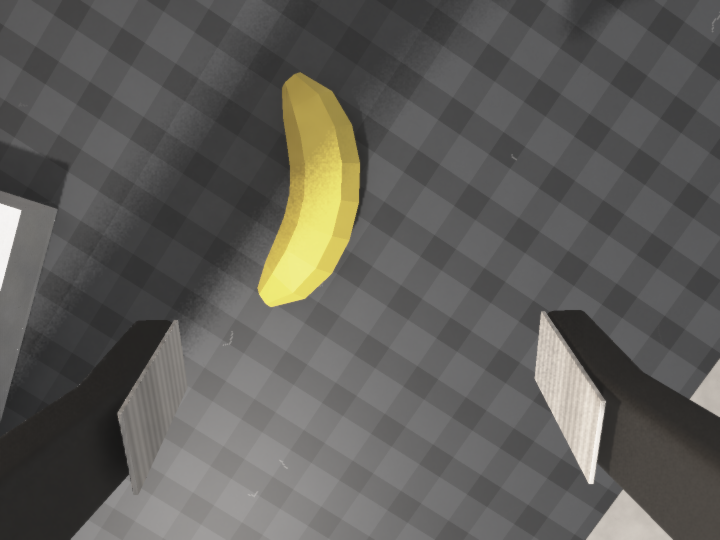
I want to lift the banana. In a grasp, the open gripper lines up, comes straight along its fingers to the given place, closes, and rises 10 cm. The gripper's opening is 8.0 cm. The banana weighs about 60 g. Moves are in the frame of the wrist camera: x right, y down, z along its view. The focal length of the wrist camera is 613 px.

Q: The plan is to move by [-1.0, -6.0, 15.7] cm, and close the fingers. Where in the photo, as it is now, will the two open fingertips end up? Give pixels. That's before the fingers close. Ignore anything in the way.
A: [255, 185] and [421, 181]

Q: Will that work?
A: Yes

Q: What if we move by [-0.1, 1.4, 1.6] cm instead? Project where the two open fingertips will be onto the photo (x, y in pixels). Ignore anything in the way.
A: [199, 401] and [516, 393]

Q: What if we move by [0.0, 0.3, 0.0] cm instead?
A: [183, 365] and [537, 357]

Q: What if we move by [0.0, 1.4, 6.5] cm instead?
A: [239, 369] and [480, 364]

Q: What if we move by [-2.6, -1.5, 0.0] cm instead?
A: [68, 288] and [423, 279]
